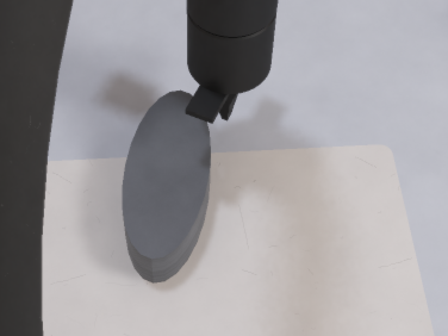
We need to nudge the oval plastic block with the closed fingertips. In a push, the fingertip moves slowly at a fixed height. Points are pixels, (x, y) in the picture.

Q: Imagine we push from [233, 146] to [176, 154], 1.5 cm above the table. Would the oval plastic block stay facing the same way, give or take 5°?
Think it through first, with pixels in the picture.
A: In the picture, it goes mostly left.
The center of mass is at [167, 182].
The push's line passes above the center of mass.
Pushing left, above the center of mass, turns it counterclockwise.
Answer: No.
